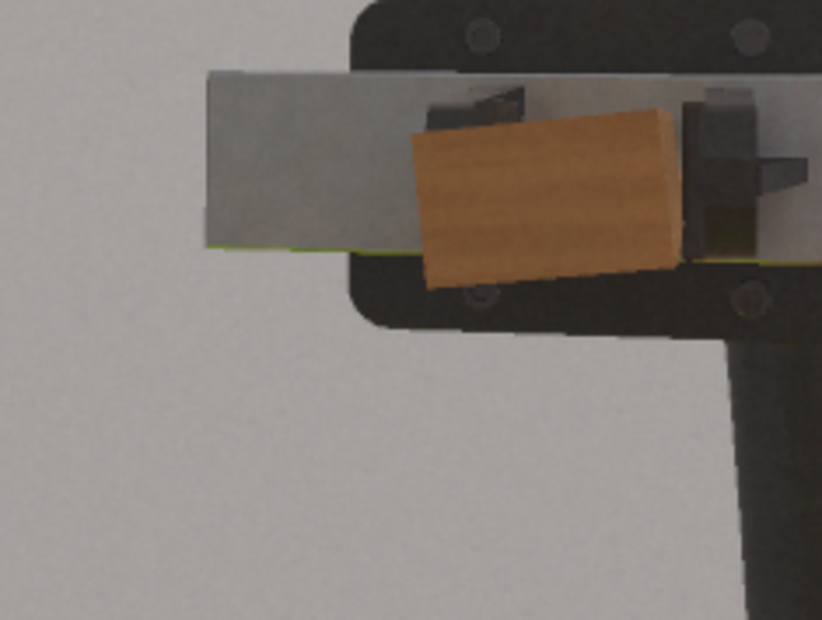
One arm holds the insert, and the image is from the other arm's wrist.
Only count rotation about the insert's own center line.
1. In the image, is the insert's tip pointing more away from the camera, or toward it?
toward
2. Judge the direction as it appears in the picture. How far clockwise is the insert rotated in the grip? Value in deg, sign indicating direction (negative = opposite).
-6.6
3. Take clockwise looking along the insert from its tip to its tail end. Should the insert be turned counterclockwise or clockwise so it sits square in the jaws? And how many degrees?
clockwise, 6.6 degrees
